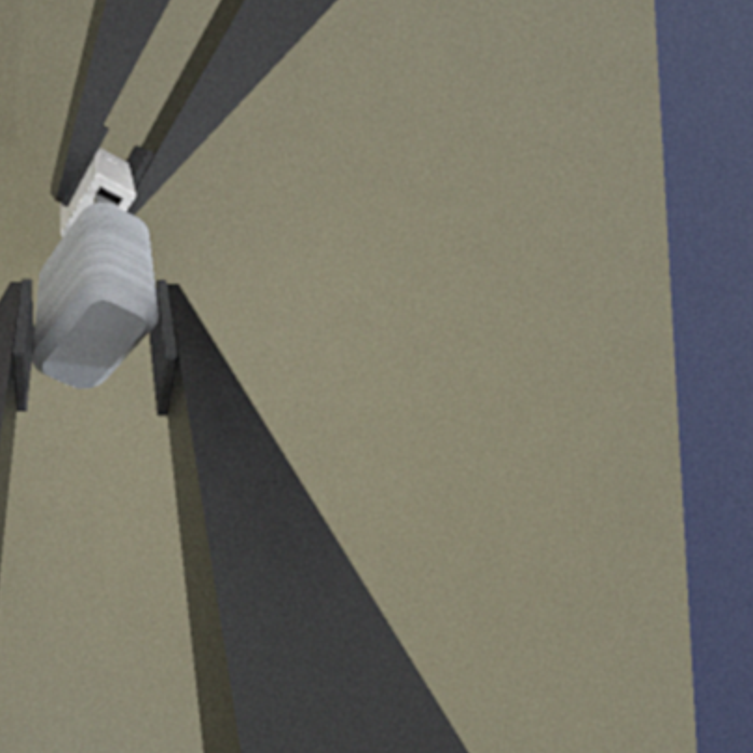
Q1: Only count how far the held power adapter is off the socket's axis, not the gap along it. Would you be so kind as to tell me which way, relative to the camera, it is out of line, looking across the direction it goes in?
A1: Toward the camera

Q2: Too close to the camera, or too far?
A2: Too close.

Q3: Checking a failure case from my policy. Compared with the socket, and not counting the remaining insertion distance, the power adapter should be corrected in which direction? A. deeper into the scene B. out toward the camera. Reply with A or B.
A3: A

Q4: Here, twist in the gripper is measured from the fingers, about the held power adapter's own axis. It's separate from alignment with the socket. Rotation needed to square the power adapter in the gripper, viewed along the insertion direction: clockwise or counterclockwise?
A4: Counterclockwise

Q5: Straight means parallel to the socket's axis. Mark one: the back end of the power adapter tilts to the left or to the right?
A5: left

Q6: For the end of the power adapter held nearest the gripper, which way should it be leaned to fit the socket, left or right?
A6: right

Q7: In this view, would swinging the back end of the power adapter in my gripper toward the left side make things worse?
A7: Yes

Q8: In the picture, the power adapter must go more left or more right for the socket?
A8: More right

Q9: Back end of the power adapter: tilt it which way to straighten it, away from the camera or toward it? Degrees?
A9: Toward the camera, 6°
